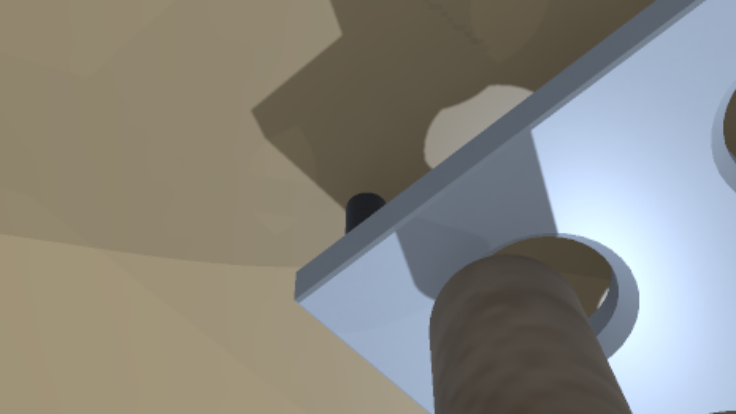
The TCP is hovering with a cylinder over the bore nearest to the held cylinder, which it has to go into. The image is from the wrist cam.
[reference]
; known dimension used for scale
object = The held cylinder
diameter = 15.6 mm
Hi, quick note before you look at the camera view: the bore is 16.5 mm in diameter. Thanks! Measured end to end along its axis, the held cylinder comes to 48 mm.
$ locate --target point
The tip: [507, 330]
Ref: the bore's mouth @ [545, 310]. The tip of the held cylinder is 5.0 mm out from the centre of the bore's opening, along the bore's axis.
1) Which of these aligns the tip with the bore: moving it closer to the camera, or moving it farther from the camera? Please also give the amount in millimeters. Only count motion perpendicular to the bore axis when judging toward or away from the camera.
3 mm farther
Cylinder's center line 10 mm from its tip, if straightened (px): [522, 407]
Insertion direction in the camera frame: [-0.04, -0.41, 0.91]
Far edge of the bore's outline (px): [557, 368]
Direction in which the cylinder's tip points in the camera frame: [0.01, -0.08, 1.00]

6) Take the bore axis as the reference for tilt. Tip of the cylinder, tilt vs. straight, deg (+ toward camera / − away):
-20°

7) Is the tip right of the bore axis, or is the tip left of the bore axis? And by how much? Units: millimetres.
4 mm left

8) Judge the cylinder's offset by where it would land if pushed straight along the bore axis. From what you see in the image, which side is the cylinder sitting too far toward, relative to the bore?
The left
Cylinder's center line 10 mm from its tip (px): [518, 374]
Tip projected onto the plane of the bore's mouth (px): [500, 297]
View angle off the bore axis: 42°
